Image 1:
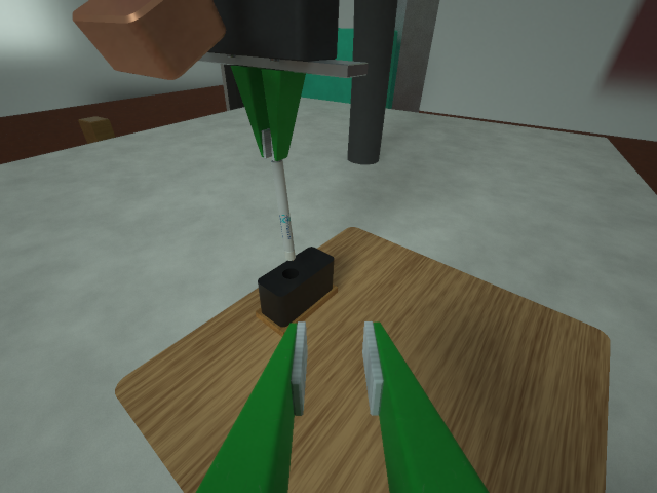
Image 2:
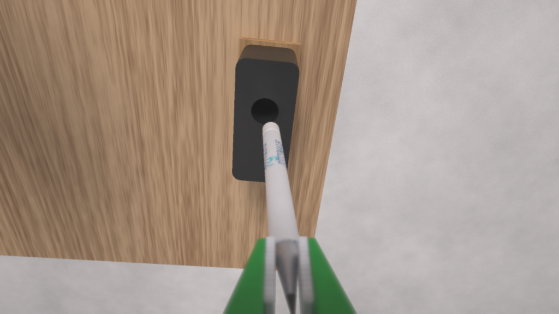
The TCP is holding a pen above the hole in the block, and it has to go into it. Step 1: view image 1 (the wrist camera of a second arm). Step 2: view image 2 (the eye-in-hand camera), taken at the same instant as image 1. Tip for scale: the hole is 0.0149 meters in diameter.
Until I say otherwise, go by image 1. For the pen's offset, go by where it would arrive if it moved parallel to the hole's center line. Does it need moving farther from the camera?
No.
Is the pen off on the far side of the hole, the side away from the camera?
Yes
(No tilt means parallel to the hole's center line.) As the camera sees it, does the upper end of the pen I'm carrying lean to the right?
No
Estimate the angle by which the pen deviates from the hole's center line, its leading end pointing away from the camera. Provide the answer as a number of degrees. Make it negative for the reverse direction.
-1
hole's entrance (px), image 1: (290, 273)
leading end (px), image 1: (290, 258)
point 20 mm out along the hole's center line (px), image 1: (289, 255)
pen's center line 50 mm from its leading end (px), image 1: (283, 208)
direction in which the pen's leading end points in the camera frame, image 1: [0.04, 0.82, 0.57]
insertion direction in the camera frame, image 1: [-0.03, 0.82, 0.57]
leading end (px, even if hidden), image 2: (270, 129)
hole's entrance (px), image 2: (264, 111)
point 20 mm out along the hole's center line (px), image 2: (263, 126)
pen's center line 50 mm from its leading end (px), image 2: (276, 178)
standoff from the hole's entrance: 12 mm
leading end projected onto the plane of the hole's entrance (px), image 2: (271, 120)
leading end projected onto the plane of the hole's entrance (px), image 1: (291, 269)
